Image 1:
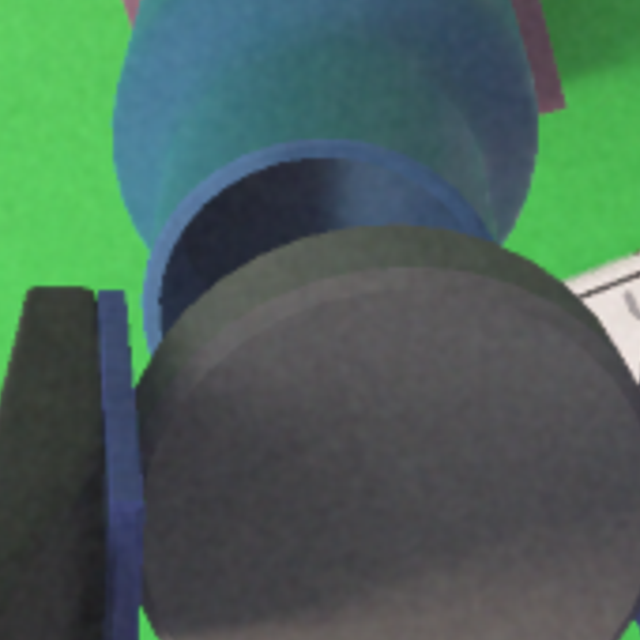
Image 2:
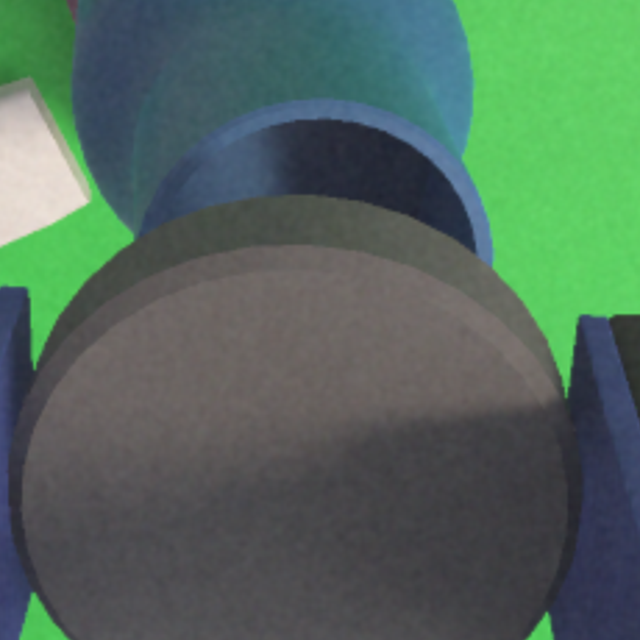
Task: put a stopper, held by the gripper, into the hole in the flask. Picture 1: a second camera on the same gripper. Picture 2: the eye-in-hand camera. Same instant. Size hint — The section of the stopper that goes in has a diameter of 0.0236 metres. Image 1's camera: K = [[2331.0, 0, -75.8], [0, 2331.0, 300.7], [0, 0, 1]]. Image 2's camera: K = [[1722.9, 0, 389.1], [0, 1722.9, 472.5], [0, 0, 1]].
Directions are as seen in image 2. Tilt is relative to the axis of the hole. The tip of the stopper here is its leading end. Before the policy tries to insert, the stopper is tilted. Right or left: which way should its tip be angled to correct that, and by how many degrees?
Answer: Left, 6.1 degrees

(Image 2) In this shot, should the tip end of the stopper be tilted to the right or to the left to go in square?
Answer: It should be tilted to the left.

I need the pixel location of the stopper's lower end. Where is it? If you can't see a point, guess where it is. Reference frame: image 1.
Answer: (348, 366)

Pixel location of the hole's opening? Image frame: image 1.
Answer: (322, 312)

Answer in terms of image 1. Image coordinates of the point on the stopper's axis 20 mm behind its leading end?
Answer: (387, 495)

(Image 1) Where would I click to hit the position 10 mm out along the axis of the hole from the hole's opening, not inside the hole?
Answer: (322, 366)

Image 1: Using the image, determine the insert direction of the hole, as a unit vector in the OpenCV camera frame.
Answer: [0.16, -0.38, 0.91]

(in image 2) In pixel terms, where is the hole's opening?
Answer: (316, 276)

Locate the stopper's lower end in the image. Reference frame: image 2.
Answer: (304, 333)

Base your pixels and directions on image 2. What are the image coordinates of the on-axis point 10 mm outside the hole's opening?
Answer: (330, 334)

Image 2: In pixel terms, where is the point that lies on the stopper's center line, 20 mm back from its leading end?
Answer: (297, 482)

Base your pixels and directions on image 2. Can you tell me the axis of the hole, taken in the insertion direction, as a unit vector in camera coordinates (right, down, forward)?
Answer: [-0.13, -0.50, 0.85]

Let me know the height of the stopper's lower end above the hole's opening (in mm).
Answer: 9.7 mm

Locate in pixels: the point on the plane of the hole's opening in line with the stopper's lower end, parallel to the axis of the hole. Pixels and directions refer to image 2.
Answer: (292, 276)

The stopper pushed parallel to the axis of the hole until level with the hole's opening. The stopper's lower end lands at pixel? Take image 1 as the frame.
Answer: (346, 313)

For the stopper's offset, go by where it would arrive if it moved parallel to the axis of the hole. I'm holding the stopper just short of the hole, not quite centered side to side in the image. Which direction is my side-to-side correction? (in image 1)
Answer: Leftward.

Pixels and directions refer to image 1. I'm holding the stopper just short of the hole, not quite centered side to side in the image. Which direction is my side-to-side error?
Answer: Rightward.
